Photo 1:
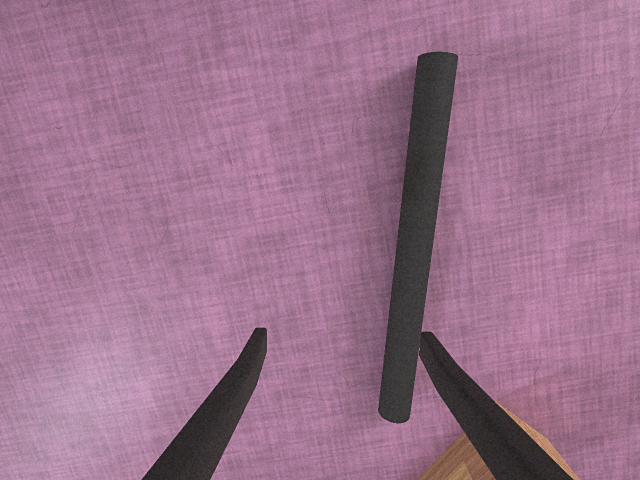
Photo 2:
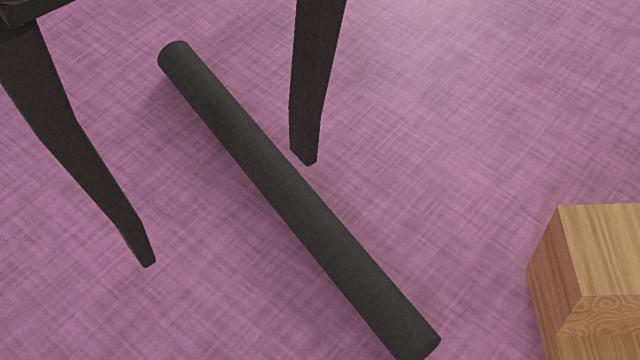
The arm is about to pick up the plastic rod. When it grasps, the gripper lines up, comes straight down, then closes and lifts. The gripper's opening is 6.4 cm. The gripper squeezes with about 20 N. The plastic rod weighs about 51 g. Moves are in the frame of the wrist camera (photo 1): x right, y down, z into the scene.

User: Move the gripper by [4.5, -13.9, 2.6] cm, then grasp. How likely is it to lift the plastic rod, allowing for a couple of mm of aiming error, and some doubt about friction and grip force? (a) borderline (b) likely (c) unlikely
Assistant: a

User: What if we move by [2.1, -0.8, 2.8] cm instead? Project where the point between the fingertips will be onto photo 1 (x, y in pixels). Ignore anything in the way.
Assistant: [381, 310]

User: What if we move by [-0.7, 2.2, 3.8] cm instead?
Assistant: [325, 362]

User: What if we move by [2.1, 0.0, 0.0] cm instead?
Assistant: [394, 342]

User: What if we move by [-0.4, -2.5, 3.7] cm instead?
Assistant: [331, 274]

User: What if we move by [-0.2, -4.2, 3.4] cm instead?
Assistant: [335, 242]

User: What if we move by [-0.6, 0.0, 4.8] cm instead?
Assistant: [326, 317]

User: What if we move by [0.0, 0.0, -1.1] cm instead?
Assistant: [345, 350]
